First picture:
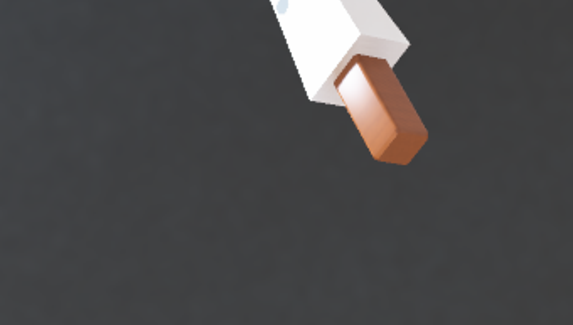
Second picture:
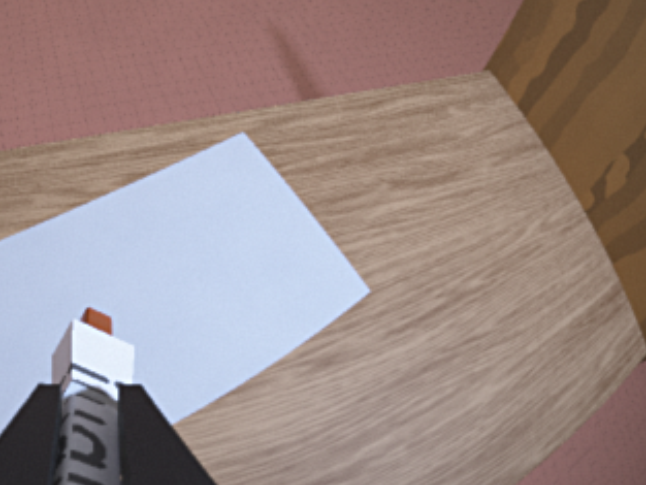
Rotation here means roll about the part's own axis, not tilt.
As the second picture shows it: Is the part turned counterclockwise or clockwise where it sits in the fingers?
Clockwise
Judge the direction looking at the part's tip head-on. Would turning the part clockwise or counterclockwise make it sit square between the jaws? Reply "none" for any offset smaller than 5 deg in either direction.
Clockwise
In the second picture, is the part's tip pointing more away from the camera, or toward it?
Away
